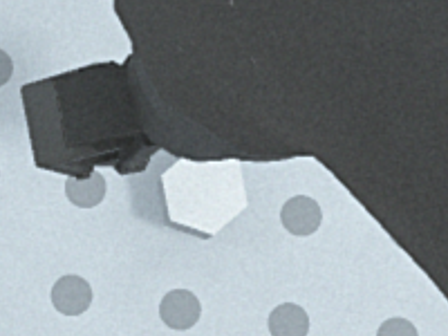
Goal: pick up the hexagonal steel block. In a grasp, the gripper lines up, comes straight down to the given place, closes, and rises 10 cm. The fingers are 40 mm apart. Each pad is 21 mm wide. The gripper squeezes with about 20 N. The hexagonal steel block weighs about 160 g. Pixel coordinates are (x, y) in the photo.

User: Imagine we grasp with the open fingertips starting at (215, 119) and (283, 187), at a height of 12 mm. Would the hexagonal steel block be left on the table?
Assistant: Yes.
